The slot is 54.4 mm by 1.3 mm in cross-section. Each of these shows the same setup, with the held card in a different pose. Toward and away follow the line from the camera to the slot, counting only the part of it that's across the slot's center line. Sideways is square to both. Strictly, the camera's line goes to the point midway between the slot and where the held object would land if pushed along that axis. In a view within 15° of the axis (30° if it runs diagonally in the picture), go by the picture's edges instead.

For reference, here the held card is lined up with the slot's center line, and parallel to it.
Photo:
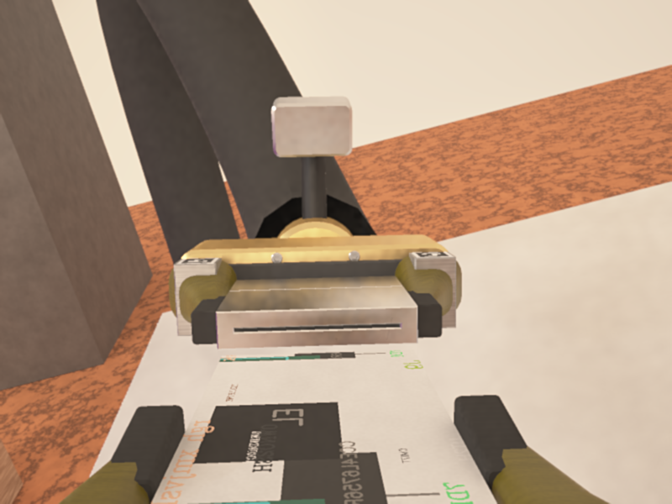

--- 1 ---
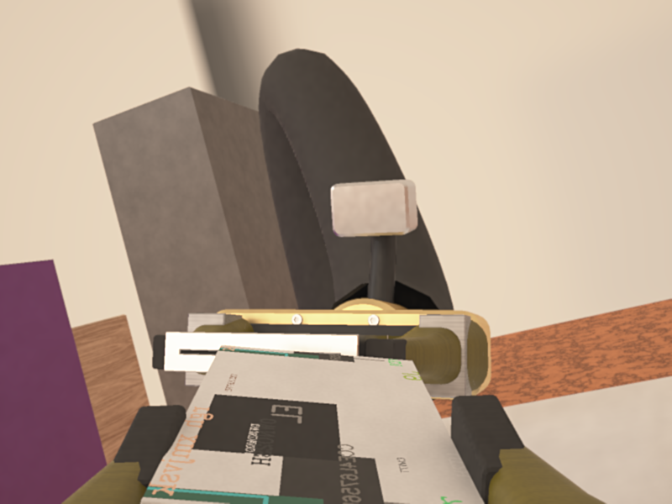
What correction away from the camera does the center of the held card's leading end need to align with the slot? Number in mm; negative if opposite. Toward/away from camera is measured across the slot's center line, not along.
24.3
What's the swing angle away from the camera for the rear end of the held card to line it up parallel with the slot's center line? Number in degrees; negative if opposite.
19.7
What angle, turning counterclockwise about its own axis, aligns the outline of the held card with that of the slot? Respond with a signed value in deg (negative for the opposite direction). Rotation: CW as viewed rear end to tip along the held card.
6.8
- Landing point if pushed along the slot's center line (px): (330, 353)

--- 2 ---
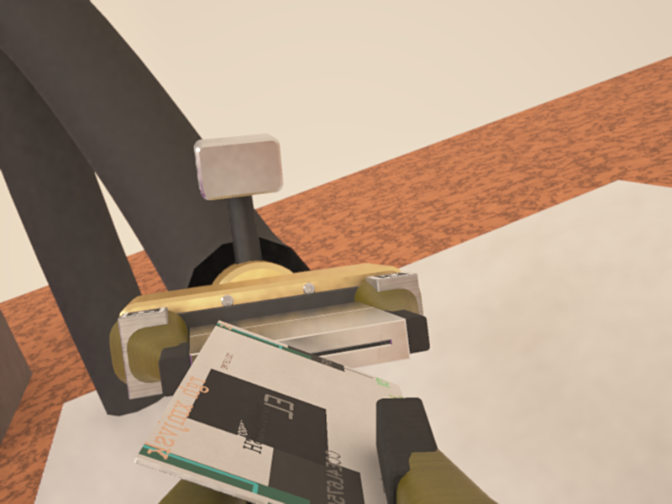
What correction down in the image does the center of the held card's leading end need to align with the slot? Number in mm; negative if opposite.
2.7
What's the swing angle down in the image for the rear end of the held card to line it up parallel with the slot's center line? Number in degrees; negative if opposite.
-6.6
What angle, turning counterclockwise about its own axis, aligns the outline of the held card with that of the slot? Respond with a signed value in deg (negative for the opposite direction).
27.5
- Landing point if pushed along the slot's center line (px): (302, 348)

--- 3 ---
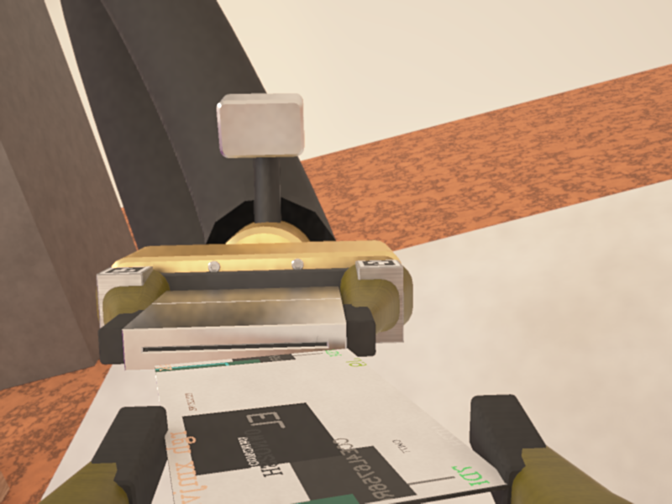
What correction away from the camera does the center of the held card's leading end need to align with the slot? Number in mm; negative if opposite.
2.5
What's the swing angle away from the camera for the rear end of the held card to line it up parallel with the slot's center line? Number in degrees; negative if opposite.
6.0
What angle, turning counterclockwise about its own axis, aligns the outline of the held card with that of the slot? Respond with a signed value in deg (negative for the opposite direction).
1.3
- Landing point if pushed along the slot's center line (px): (258, 346)

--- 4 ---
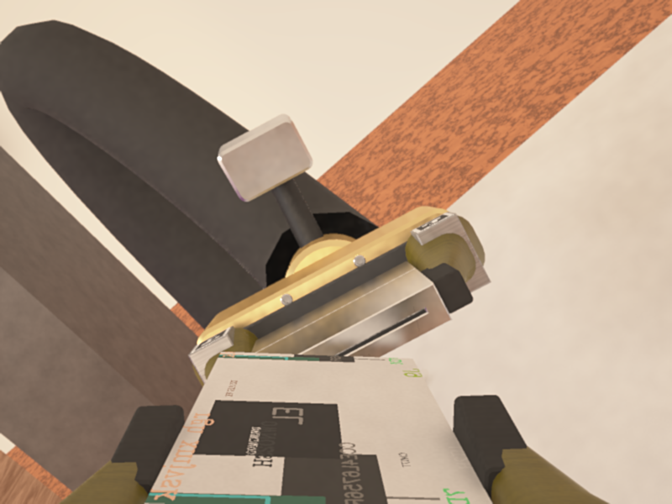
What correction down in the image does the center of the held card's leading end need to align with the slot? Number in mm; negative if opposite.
1.7
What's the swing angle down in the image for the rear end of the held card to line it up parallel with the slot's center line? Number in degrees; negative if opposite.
-1.3
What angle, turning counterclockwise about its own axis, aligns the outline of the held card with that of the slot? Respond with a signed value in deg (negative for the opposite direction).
30.6
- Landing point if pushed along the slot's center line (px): (317, 348)

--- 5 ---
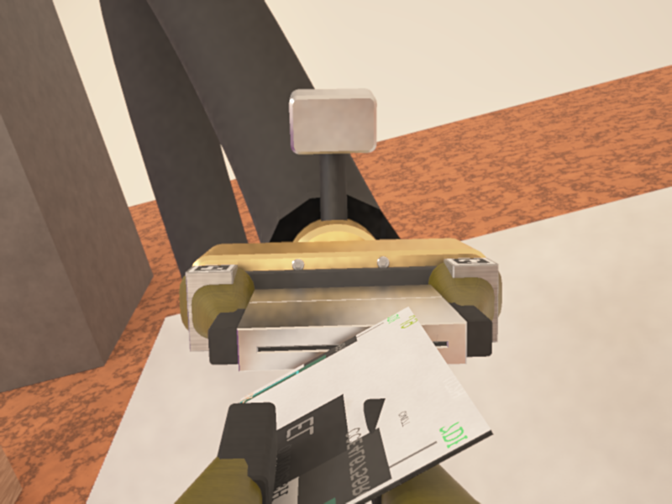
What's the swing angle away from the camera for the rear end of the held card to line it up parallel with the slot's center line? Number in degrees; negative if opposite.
0.0
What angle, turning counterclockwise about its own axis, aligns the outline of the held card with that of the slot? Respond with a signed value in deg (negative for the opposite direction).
-27.8
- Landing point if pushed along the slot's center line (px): (324, 351)

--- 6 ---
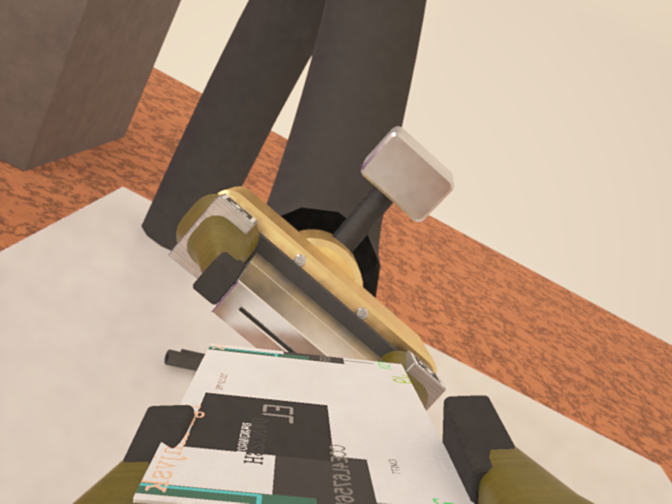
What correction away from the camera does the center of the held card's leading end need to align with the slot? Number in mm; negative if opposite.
6.7
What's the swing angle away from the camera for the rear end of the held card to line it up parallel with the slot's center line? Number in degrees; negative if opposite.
0.7
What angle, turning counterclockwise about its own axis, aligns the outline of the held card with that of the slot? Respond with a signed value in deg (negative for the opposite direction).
-33.9
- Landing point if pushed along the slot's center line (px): (307, 345)

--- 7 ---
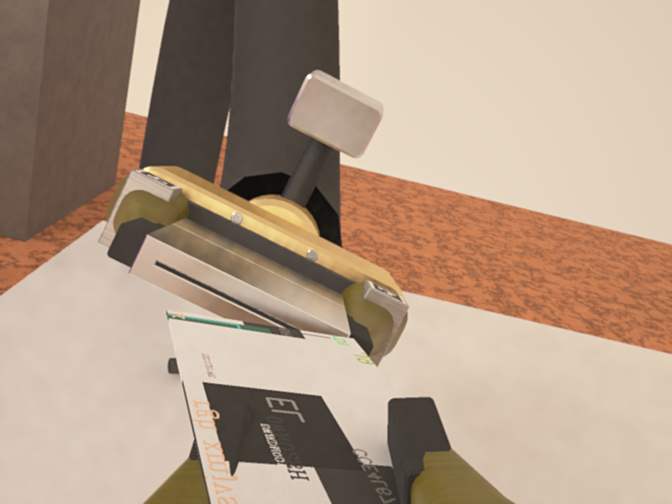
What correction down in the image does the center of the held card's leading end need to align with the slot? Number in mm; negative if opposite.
-3.7
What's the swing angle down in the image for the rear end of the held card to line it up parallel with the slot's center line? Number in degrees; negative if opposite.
-9.8
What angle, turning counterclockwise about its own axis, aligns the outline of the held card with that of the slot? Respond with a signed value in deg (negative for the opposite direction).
-11.3
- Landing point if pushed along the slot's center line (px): (267, 316)
